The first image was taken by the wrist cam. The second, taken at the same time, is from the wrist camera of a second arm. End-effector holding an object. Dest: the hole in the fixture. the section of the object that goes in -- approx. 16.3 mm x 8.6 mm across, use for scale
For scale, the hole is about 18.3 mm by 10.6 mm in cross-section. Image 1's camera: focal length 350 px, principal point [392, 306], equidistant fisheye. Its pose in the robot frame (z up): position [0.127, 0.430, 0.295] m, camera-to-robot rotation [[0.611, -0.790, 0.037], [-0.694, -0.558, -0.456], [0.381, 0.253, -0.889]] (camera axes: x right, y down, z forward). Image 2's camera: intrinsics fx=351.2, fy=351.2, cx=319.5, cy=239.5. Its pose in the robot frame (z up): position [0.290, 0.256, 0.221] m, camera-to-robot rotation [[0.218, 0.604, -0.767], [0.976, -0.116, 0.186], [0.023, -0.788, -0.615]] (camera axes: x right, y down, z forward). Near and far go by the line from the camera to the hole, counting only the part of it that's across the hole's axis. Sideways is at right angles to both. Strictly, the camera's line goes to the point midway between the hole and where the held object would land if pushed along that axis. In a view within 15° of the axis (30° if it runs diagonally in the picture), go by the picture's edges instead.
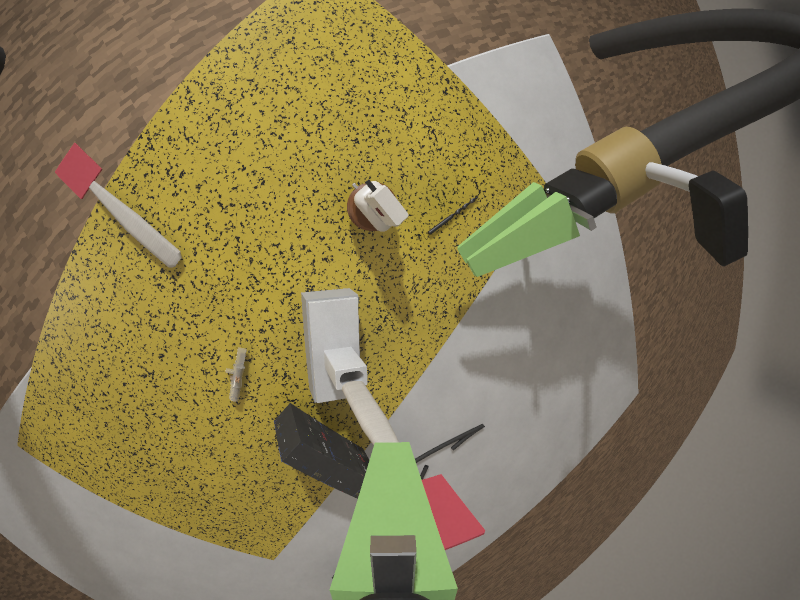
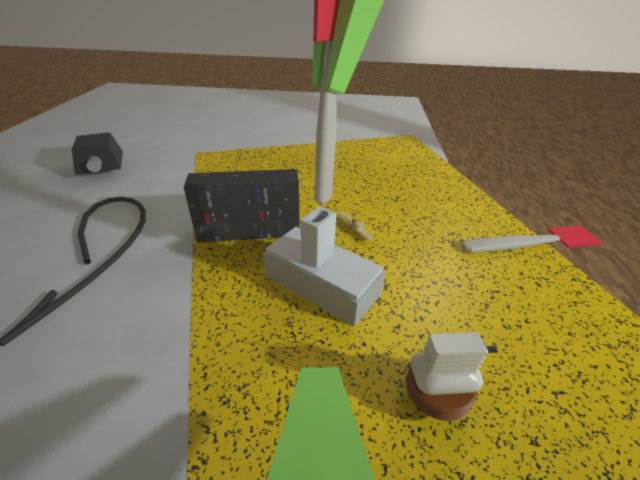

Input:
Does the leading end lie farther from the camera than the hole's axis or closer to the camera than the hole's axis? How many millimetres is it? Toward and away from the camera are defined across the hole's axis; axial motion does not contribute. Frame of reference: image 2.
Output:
2.0 mm farther
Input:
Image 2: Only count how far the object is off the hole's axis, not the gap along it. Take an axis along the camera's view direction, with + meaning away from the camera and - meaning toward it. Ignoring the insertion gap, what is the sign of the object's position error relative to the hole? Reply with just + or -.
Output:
+
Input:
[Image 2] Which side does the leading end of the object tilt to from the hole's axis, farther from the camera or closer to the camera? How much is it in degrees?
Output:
1 degree closer
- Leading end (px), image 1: [351, 384]
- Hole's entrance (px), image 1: [351, 378]
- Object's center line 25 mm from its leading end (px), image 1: [361, 402]
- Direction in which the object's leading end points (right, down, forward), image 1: [-0.36, -0.26, 0.90]
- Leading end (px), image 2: [322, 201]
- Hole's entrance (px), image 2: [318, 216]
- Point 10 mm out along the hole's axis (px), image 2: [318, 204]
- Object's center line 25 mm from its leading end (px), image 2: [324, 170]
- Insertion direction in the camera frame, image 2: [-0.02, 0.79, 0.61]
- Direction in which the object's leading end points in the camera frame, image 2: [-0.04, 0.80, 0.60]
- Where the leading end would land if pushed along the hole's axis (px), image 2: [322, 214]
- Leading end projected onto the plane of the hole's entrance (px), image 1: [347, 377]
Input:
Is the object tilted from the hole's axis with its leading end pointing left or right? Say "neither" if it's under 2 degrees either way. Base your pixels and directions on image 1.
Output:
neither
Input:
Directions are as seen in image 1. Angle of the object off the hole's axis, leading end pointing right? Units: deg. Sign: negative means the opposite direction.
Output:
1
